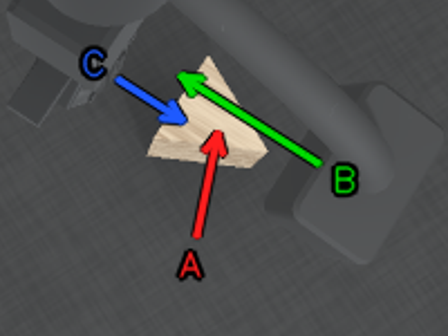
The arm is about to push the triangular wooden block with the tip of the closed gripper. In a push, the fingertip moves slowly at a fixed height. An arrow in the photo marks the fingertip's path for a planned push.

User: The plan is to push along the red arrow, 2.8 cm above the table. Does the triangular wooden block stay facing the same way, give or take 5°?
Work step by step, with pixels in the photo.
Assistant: The push goes from (196, 235) to (217, 134).
In the photo, it goes mostly up.
The center of mass is at (203, 125). Projected to the push's height, it's at (205, 121).
The push's line passes right of the center of mass.
Pushing up, right of the center of mass, turns it counterclockwise.
Answer: No.
